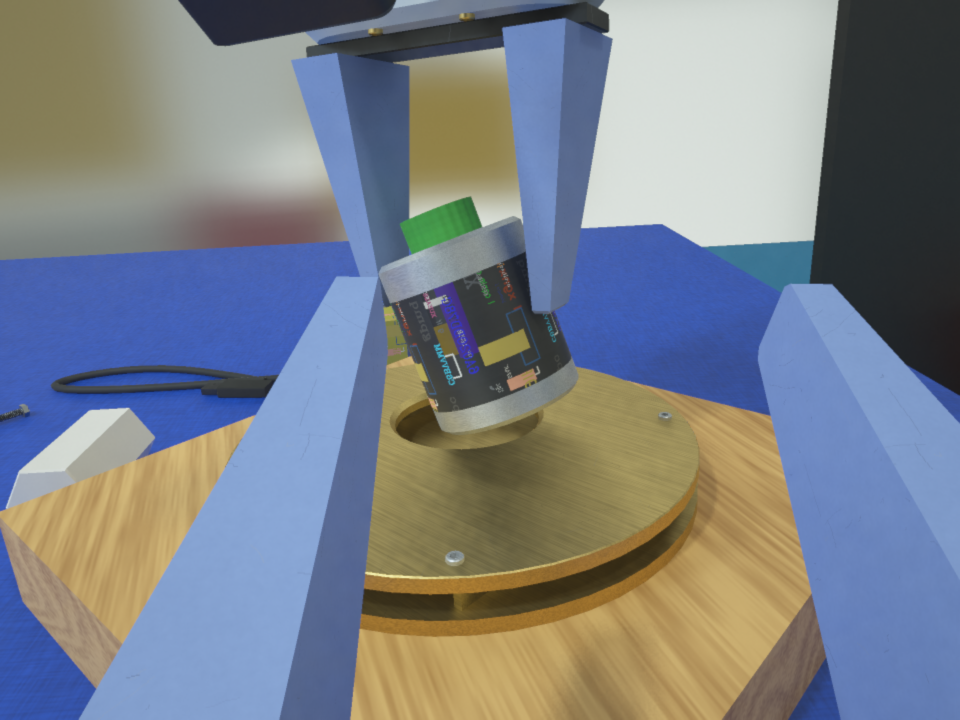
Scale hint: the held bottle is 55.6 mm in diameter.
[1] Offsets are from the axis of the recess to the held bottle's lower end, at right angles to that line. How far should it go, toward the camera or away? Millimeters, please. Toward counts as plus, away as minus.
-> -19.9 mm
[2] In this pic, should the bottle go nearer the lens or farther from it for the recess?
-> Farther
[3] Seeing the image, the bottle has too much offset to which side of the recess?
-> The right
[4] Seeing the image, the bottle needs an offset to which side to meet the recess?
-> The left
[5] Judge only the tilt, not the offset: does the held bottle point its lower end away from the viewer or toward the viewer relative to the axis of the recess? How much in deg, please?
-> 10.4° toward
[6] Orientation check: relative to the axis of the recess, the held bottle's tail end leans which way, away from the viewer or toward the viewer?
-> away
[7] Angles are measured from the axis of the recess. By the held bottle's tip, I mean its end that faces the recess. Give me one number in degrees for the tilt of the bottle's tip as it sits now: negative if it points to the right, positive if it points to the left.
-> -18.3°
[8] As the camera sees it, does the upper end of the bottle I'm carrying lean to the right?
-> No
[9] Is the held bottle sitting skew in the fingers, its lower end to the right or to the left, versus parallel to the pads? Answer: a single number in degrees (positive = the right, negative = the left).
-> 18.0
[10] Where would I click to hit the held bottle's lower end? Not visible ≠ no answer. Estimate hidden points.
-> (510, 405)
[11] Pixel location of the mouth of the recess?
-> (466, 414)
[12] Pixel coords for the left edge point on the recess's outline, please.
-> (395, 417)
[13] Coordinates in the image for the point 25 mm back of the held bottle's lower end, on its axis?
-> (487, 344)
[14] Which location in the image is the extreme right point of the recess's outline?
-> (538, 410)
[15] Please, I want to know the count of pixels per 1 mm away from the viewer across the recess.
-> 1.0
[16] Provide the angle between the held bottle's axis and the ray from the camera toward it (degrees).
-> 77.0
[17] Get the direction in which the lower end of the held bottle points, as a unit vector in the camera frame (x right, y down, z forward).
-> [0.36, 0.92, 0.15]
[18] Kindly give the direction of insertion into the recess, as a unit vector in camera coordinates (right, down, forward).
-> [0.05, 0.94, 0.33]
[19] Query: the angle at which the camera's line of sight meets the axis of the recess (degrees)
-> 66.0
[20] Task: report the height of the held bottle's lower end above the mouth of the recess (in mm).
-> 11.7
